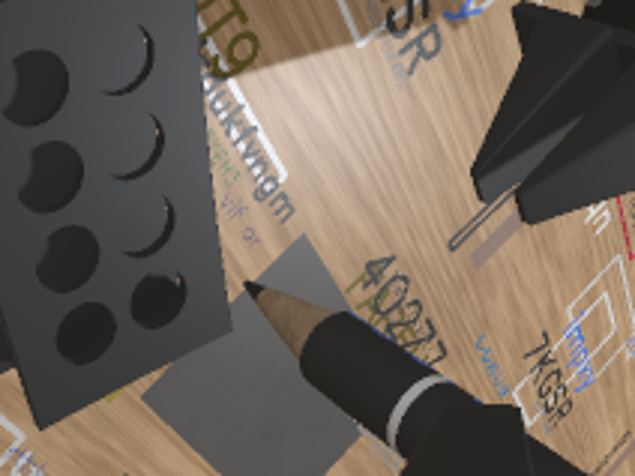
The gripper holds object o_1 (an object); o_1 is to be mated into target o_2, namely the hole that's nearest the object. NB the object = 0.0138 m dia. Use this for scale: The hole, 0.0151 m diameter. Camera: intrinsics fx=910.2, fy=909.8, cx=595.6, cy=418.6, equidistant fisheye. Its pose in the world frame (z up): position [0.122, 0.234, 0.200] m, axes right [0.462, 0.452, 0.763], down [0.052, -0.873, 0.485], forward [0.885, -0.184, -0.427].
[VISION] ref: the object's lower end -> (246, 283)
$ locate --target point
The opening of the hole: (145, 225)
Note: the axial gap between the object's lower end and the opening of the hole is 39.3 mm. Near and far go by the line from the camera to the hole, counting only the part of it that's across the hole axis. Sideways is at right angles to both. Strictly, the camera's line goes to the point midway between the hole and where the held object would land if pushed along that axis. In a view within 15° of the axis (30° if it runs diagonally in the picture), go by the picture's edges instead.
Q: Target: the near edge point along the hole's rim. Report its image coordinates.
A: (122, 208)

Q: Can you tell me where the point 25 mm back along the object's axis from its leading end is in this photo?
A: (325, 343)

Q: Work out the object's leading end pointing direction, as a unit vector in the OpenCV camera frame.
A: [-0.76, -0.49, 0.42]

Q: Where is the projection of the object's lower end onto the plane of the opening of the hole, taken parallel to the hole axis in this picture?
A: (152, 211)

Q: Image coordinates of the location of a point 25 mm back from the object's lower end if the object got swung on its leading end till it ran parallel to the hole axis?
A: (325, 342)

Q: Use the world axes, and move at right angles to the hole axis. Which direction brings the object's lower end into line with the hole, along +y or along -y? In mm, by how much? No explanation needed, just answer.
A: 3.3 mm -y

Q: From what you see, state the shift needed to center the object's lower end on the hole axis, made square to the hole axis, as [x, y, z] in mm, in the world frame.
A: [-0.3, -3.3, 0.0]

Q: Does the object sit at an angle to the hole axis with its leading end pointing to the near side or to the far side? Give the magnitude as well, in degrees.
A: 0°

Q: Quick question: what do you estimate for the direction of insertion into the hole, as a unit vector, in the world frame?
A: [0.00, 0.00, -1.00]

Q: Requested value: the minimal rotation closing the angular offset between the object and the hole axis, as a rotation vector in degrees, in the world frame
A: [0, 0, 0]

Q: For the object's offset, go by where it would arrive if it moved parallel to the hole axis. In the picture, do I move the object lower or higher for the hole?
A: Move it lower in the picture.
